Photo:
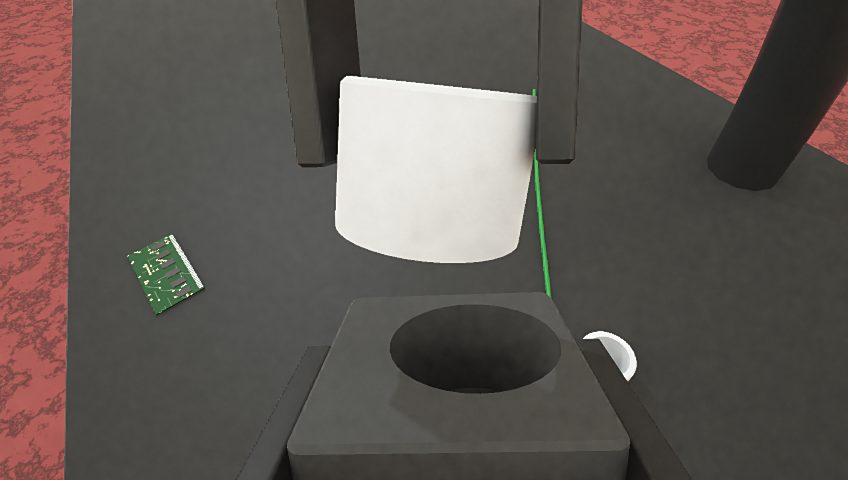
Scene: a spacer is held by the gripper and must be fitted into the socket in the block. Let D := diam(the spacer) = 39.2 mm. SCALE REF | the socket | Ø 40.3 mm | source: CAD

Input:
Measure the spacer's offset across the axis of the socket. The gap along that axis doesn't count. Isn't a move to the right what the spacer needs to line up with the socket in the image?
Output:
Yes
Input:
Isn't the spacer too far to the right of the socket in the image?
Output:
No
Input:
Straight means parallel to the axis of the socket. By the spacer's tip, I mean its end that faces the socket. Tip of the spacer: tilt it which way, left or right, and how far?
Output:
9° to the right
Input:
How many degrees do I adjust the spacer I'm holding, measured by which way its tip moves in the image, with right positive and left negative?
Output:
9°
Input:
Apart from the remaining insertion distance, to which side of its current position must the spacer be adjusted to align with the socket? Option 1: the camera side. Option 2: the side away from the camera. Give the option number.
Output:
2
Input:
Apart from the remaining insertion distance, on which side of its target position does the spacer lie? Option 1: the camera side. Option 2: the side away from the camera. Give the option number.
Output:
1
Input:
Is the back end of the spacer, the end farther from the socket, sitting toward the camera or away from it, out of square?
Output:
Toward the camera
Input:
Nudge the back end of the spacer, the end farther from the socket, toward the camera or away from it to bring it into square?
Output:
Away from it
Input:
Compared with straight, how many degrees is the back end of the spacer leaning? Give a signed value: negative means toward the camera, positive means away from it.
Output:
-2°
